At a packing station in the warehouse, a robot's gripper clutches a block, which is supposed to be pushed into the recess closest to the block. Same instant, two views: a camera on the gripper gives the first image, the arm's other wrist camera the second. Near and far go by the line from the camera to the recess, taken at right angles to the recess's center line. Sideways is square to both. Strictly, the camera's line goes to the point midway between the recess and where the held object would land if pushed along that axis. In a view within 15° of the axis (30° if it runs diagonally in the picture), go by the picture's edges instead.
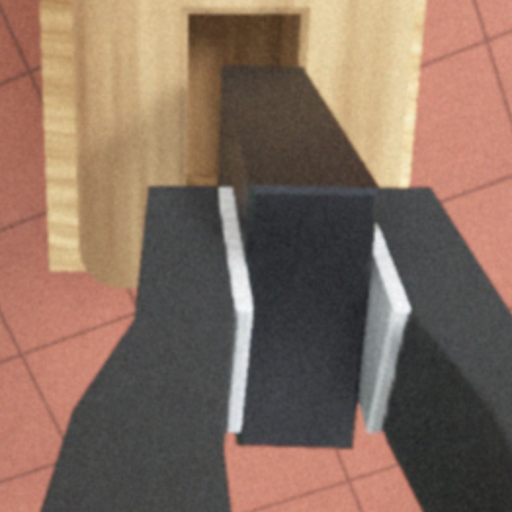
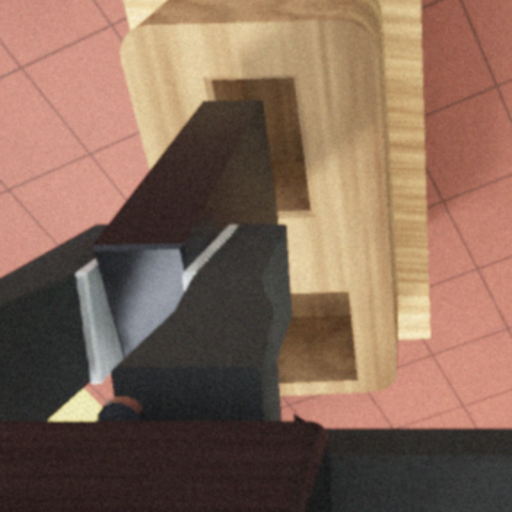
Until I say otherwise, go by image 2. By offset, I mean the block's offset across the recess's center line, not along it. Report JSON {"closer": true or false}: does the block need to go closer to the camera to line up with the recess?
{"closer": false}
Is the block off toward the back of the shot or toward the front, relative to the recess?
Toward the front
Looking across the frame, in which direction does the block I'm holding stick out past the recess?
To the left.
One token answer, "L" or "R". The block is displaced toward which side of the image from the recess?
L
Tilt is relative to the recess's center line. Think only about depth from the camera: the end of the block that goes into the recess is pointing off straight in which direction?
Away from the camera
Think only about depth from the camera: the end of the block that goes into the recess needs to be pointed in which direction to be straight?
Toward the camera
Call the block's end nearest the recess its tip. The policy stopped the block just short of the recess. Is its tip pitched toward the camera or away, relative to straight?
Its tip is pitched away from the camera.
